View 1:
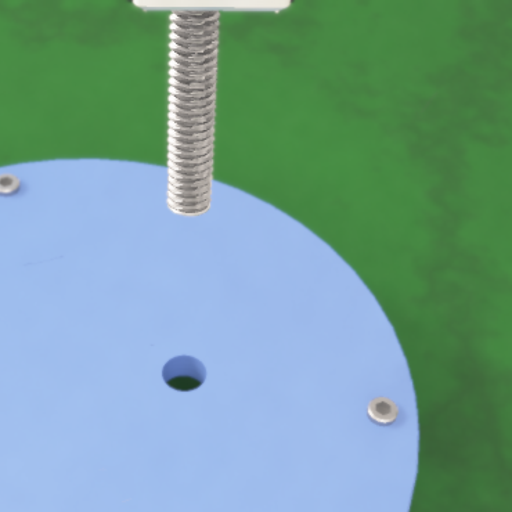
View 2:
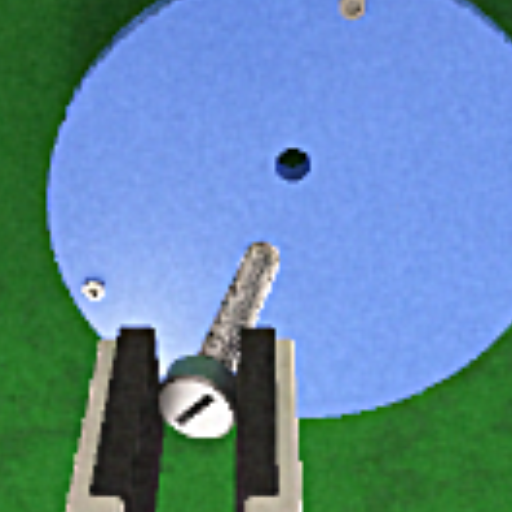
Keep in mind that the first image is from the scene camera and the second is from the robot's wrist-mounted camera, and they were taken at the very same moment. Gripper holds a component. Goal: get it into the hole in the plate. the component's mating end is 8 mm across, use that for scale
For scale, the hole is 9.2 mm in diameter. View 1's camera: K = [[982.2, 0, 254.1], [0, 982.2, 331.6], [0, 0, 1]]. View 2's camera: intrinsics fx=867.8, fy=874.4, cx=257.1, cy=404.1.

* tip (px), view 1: (188,206)
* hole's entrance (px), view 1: (184,373)
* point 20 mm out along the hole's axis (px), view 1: (186,311)
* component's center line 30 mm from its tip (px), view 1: (194,43)
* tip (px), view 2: (263,255)
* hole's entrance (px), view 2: (292,165)
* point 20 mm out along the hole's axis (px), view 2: (295,207)
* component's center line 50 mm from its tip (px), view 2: (196,405)
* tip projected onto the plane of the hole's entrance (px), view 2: (262,163)
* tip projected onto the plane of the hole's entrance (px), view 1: (183,343)
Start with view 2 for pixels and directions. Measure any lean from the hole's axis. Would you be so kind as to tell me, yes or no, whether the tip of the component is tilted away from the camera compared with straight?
Yes
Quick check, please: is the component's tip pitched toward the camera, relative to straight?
No
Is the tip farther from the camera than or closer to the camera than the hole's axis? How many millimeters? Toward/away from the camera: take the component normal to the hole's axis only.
closer, 0.8 mm
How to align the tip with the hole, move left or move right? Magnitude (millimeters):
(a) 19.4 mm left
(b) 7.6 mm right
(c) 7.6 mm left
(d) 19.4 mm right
b
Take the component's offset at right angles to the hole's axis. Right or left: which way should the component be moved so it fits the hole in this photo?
right
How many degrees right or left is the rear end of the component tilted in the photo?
14° left.
